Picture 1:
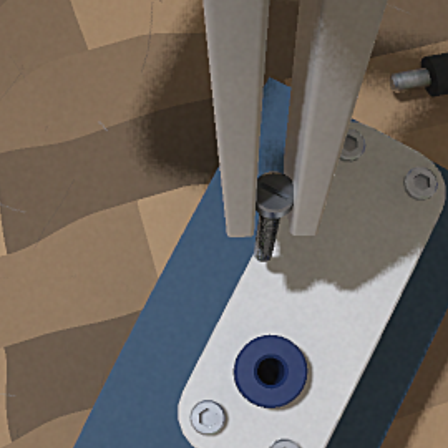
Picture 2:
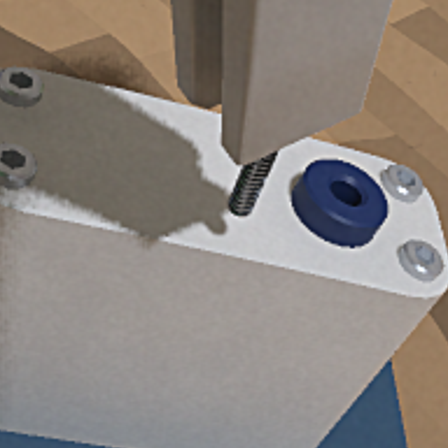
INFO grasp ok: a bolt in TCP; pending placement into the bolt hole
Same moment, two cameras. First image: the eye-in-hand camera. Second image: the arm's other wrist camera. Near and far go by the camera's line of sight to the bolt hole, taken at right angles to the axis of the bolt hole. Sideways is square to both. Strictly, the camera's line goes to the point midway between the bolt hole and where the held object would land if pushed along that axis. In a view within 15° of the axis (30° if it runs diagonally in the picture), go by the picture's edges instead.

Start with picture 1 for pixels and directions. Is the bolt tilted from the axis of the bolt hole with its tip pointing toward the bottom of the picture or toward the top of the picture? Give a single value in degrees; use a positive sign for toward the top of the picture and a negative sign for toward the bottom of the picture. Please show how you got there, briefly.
Tip at (262, 253)
20 mm back along its center line: (271, 206)
If it were straight, that would be at (272, 226)
The difference has a component of 19.5 px toward the top of the picture
At about 7.31 px/mm, that's 19.5 / 7.31 = 2.7 mm
Its tail end leans asin(2.7 / 20) = 8° that way, so its tip points toward the bottom of the picture
Final answer: -8
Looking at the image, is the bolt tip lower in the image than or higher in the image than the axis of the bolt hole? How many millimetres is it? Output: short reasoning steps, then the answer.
Tip at (262, 253), bolt hole at (271, 371)
Gap along the axis ≈ 1.6 mm
Pushed straight in, it lands at (262, 255)
Its miss has a component of 115.6 px toward the top of the picture
Scale that way ≈ 6.29 px/mm
Offset = 115.6 / 6.29 = 18.4 mm
Final answer: 18.4 mm higher
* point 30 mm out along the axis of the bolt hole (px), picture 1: (290, 362)
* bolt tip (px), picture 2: (239, 207)
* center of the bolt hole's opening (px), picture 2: (348, 190)
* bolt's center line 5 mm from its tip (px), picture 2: (252, 177)
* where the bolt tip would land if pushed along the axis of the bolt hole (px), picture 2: (233, 217)
